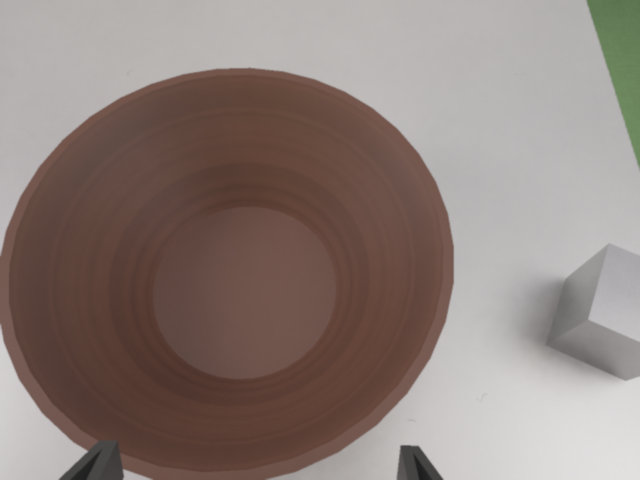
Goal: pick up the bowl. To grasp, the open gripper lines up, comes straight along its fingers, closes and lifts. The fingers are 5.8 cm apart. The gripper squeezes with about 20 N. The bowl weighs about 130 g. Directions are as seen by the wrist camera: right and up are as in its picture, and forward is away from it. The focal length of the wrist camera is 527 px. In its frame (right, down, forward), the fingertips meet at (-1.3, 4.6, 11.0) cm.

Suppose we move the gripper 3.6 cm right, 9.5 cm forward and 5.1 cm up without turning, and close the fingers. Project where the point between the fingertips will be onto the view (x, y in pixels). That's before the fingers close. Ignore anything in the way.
(380, 228)

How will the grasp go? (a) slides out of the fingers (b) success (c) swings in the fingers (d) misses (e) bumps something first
c

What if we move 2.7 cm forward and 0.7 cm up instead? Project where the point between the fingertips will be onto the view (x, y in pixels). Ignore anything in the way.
(271, 390)

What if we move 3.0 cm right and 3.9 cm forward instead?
(379, 402)
